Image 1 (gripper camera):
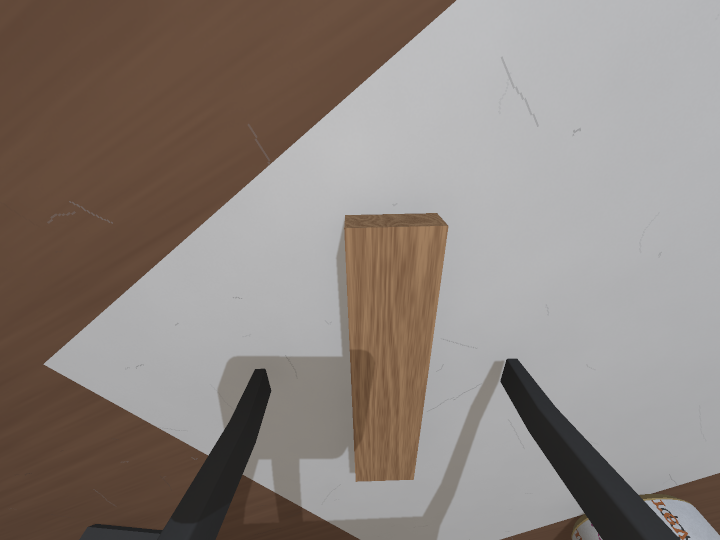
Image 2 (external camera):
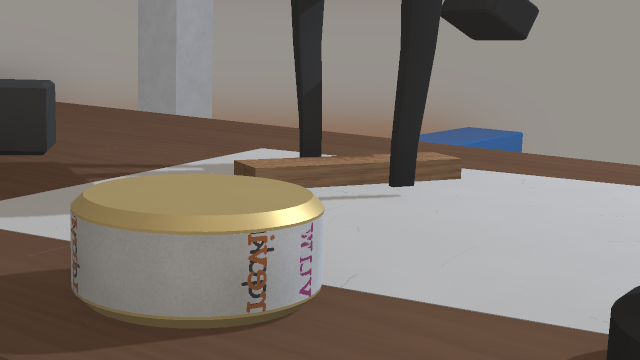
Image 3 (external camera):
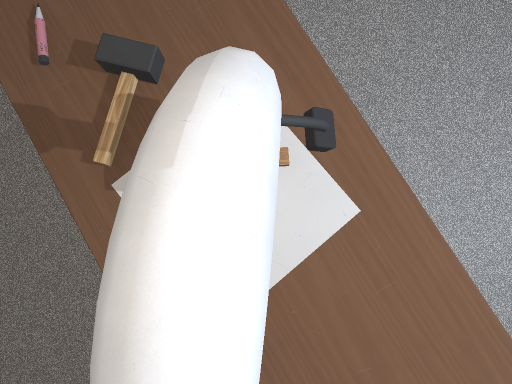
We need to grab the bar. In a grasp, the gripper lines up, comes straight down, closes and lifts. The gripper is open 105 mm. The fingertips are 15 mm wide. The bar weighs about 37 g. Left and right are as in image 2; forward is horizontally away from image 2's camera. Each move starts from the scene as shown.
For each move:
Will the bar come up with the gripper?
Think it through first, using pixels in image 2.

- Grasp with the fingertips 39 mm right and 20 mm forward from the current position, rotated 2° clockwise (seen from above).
Open fingertips: [370, 156] and [458, 181]
Their height above the table: 6 mm
Way in: clear.
The fingers overlap it by 7 mm from their tips.
Width at the pads: 31 mm
Once gripped, the pads press on it head-on.
Weight: about 37 g
Center of mass: [351, 169], 44 mm horizontally from the middle of where it's gripped
The pads can hold that.
Answer: Yes.

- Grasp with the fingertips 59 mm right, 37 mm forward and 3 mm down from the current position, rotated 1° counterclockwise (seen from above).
Open fingertips: [392, 158] and [490, 182]
Their height above the table: 3 mm
Way in: clear.
The fingers overlap it by 10 mm from their tips.
Width at the pads: 31 mm
Once gripped, the pads press on it head-on.
Weight: about 37 g
Center of mass: [351, 169], 69 mm horizontally from the middle of where it's gripped
The pads can hold that.
Answer: Yes.

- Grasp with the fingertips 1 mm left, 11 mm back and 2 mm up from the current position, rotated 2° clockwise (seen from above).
Open fingertips: [312, 158] and [395, 184]
Their height above the table: 8 mm
Way in: clear.
The fingers overlap it by 5 mm from their tips.
Width at the pads: 31 mm
Once gripped, the pads press on it head-on.
Weight: about 37 g
Center of mass: [351, 169], 6 mm horizontally from the middle of where it's gripped
The pads can hold that.
Answer: Yes.

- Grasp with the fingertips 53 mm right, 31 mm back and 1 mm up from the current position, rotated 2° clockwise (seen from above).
Open fingertips: [396, 167] and [500, 197]
Their height above the table: 7 mm
Way in: a finger hits the bar at [387, 158].
Answer: No.

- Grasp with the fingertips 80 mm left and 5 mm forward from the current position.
Open fingertips: [194, 154] and [259, 179]
Their height above the table: 6 mm
Way in: a finger hits the bar at [271, 166].
Answer: No.

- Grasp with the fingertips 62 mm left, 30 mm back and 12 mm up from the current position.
Open fingertips: [214, 143] and [288, 168]
Their height above the table: 18 mm
Way in: clear.
Between the pads: nothing. They close 5 mm short of it.
Answer: No.

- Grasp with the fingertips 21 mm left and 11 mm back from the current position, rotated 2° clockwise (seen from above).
Open fingertips: [282, 160] and [359, 187]
Their height above the table: 6 mm
Way in: clear.
The fingers overlap it by 7 mm from their tips.
Width at the pads: 31 mm
Once gripped, the pads press on it head-on.
Weight: about 37 g
Center of mass: [351, 169], 24 mm horizontally from the middle of where it's gripped
The pads can hold that.
Answer: Yes.

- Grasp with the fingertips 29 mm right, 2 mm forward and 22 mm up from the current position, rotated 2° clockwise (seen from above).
Open fingertips: [358, 128] and [448, 148]
Their height above the table: 27 mm
Way in: clear.
Between the pads: nothing. They close 14 mm short of it.
Answer: No.
